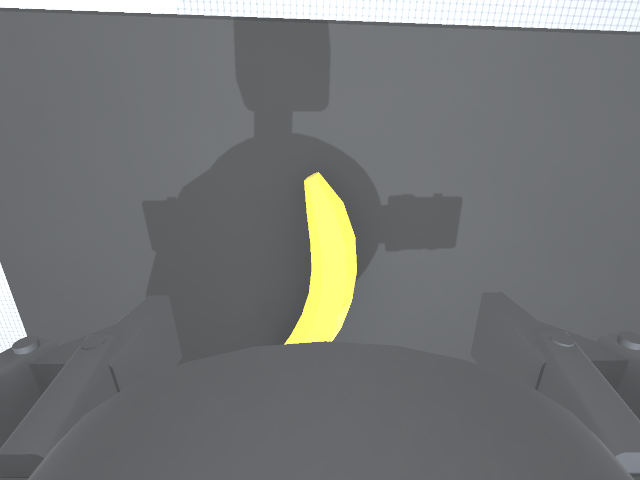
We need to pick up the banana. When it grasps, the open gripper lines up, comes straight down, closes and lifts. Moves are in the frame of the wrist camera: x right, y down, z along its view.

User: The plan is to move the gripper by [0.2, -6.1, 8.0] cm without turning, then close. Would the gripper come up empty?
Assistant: Yes.

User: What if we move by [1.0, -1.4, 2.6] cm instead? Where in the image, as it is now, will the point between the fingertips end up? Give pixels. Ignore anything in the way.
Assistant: [351, 271]

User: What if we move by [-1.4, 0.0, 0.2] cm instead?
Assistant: [279, 324]

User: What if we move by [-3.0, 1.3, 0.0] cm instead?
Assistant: [226, 368]

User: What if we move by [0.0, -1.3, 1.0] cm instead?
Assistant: [324, 278]
